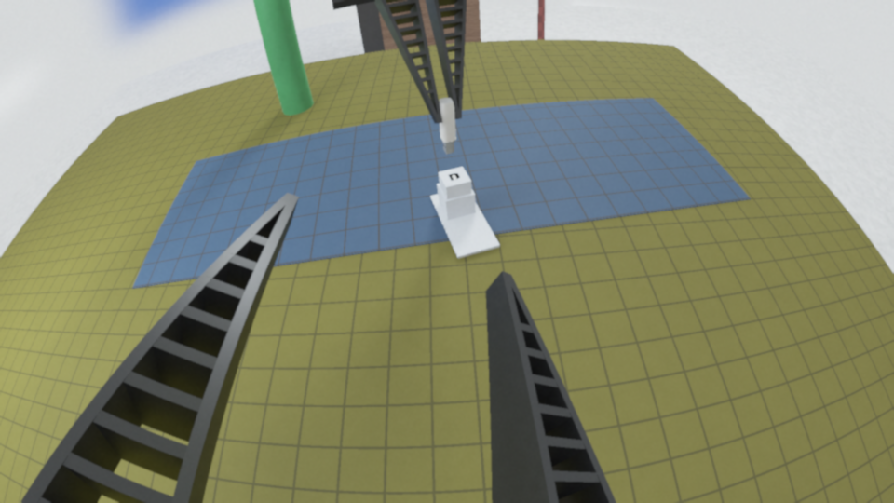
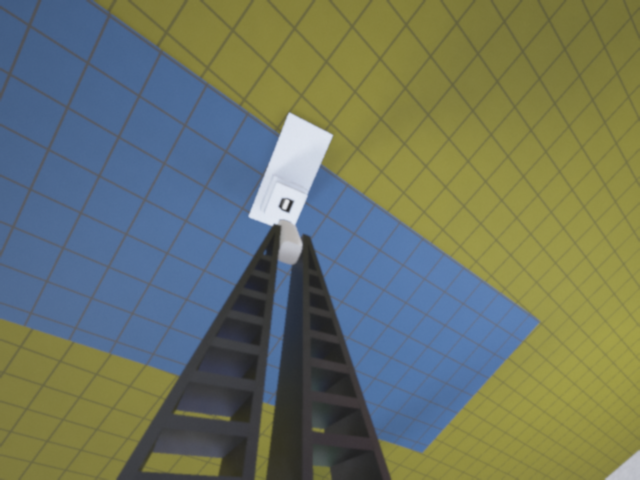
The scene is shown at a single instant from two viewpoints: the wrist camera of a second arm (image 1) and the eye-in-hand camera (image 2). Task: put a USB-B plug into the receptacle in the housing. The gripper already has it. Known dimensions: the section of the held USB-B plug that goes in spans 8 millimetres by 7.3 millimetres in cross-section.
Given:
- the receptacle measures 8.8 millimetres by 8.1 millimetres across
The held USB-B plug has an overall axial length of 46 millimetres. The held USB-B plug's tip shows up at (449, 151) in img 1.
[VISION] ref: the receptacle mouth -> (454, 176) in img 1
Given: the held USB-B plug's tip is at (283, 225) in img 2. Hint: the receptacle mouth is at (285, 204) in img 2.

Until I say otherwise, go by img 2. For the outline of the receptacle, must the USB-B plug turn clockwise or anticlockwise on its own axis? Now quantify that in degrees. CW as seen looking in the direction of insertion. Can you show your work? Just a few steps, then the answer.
Across its tip, its midline runs from (277, 223) to (288, 227)
Matched to the receptacle, that would run from (277, 223) to (288, 227)
So it's rolled about 0°
Answer: 0 deg

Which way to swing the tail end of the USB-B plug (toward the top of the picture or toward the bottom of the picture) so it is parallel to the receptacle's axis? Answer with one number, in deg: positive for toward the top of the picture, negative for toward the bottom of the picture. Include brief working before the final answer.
Tip at (283, 225)
30 mm back along its center line: (286, 241)
If it were straight, that would be at (287, 242)
The difference has a component of 0.5 px toward the top of the picture
At about 1.9 px/mm, that's 0.5 / 1.9 = 0.3 mm
Its tail end leans asin(0.3 / 30) = 1° that way, so its tip points toward the bottom of the picture
Answer: -1

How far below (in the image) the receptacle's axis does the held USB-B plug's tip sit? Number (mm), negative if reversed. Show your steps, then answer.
Tip at (283, 225), receptacle at (285, 204)
Gap along the axis ≈ 19.9 mm
Pushed straight in, it lands at (280, 217)
Its miss has a component of 12.3 px toward the bottom of the picture
Scale that way ≈ 1.48 px/mm
Offset = 12.3 / 1.48 = 8.3 mm
Answer: +8.3

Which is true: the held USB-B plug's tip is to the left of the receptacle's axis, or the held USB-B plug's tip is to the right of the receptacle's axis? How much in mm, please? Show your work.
Tip at (283, 225), receptacle at (285, 204)
Gap along the axis ≈ 19.9 mm
Pushed straight in, it lands at (280, 217)
Its miss has a component of 5.5 px to the left
Scale that way ≈ 1.52 px/mm
Offset = 5.5 / 1.52 = 3.6 mm
Answer: left, 3.6 mm
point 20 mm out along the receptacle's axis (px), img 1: (452, 156)
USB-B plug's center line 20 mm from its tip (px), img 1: (447, 129)
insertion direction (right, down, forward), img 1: [0.08, 0.69, 0.72]
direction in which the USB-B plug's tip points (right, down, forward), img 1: [0.06, 0.69, 0.72]
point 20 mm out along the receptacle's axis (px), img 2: (288, 211)
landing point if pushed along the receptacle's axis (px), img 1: (451, 170)
